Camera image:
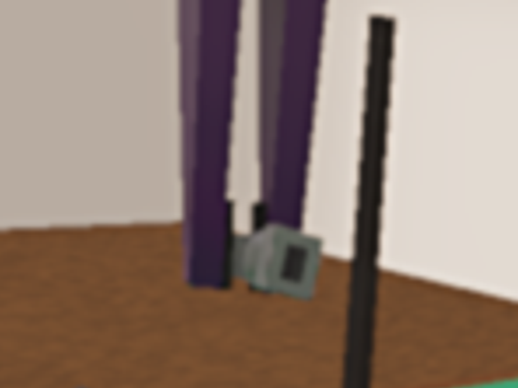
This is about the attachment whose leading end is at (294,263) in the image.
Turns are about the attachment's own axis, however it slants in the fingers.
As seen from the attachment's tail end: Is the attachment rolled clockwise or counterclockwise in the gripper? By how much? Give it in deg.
10 deg counterclockwise
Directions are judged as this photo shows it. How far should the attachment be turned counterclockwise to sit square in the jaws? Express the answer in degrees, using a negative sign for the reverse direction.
10
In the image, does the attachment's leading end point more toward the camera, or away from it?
toward
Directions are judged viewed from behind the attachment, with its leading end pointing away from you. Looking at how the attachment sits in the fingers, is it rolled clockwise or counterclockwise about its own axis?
counterclockwise
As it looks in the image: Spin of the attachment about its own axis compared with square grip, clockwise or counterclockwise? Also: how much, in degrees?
10 deg clockwise
